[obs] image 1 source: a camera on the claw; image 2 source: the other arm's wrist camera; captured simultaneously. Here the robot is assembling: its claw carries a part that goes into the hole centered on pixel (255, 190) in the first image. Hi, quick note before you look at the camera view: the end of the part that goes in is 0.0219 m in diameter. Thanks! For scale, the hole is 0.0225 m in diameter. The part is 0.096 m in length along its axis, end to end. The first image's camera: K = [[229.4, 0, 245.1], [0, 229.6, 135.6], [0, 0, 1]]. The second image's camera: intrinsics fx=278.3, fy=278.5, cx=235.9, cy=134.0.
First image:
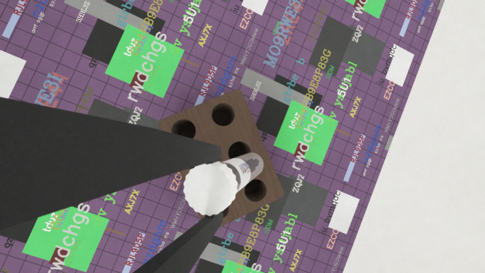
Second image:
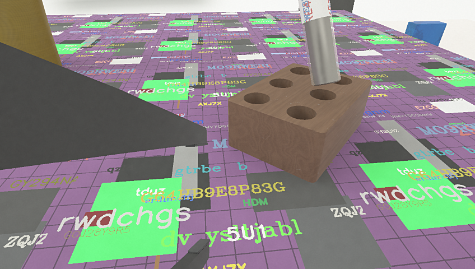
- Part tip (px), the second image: [326, 83]
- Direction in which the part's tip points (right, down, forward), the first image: [0.27, -0.02, 0.96]
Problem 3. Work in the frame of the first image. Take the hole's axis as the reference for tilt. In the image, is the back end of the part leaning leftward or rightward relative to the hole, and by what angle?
Leftward, 24°
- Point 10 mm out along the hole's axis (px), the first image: [257, 192]
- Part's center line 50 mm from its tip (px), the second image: [316, 17]
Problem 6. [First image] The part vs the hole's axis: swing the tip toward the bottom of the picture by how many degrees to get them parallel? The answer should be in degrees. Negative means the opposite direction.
1
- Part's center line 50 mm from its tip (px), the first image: [235, 173]
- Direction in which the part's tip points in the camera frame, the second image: [0.22, 0.95, 0.21]
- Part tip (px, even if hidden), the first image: [252, 164]
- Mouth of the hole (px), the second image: [301, 112]
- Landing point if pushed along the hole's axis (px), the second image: [322, 101]
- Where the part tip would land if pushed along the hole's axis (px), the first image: [249, 162]
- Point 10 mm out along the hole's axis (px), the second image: [303, 100]
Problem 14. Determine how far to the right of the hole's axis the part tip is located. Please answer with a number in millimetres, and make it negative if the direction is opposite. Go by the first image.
-6
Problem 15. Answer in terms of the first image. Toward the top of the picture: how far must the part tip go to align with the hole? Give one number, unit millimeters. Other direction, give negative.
-28
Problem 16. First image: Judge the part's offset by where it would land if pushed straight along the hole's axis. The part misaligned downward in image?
No
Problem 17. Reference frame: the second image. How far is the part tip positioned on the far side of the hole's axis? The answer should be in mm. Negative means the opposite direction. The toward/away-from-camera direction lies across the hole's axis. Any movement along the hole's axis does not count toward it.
25
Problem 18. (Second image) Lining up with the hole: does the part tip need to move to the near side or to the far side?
Near side
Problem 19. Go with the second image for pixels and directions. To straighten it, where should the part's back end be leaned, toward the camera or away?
It should be leaned toward the camera.
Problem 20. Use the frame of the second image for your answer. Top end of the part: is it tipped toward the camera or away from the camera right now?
away
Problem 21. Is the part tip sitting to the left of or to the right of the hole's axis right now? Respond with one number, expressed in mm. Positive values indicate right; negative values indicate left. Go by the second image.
15
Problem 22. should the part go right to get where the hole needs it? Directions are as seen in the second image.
no
